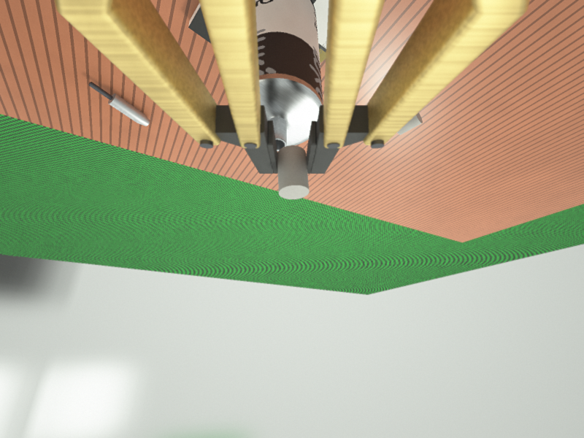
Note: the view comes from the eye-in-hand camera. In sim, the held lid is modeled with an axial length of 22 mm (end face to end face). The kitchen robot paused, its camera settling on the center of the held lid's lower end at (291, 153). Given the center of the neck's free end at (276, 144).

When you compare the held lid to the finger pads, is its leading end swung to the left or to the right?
Left
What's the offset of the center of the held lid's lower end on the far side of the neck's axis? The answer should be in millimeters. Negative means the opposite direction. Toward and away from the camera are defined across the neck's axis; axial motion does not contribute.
-1.4
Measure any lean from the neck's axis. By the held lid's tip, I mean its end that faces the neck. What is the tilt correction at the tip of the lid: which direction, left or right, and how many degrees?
Right, 3°
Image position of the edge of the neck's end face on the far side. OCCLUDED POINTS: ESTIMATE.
(277, 151)
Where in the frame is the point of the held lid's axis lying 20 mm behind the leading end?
(293, 189)
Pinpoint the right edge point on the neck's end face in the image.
(286, 145)
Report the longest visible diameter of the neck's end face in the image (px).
20 px
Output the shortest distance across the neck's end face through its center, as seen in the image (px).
13 px
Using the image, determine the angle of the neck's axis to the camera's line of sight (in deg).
51°
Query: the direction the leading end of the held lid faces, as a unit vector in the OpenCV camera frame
[-0.06, -0.93, 0.37]
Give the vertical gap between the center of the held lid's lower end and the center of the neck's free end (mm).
6.5 mm
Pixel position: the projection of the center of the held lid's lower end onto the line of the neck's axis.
(276, 155)
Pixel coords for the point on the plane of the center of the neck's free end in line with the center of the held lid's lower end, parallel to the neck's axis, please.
(291, 143)
